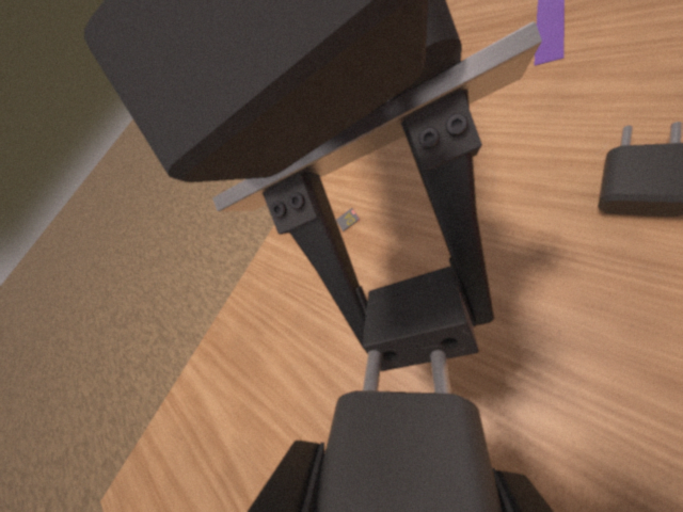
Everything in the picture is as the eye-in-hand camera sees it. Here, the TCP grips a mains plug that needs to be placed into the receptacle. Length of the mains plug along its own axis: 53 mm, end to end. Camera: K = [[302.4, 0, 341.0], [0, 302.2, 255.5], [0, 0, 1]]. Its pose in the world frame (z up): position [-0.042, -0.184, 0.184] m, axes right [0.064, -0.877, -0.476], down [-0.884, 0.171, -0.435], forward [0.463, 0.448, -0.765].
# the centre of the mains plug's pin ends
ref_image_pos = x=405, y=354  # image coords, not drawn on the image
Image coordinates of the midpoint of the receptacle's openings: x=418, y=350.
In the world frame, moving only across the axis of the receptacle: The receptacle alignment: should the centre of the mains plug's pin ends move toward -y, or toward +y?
-y
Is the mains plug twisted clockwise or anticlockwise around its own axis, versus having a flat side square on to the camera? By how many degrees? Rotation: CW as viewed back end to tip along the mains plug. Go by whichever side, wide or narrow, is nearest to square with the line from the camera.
anticlockwise, 6°
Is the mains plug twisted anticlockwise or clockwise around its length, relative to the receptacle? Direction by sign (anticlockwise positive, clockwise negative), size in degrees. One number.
-16
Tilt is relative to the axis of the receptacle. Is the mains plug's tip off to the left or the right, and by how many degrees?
The right, 2°
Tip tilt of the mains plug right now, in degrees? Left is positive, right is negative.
-2°
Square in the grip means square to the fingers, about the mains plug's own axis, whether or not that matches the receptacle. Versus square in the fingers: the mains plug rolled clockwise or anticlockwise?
anticlockwise
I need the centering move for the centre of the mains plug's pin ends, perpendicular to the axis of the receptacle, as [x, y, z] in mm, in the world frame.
[-0.2, -3.7, -1.6]
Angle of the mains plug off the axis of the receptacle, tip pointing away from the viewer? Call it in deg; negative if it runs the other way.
+5
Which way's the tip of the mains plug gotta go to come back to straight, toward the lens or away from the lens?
Toward
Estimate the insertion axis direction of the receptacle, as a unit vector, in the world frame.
[0.88, 0.15, -0.46]
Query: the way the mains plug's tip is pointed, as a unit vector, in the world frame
[0.83, 0.14, -0.54]
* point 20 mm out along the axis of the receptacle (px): x=423, y=413
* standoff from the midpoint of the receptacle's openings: 2 mm
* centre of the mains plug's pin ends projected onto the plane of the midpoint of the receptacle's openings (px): x=405, y=348
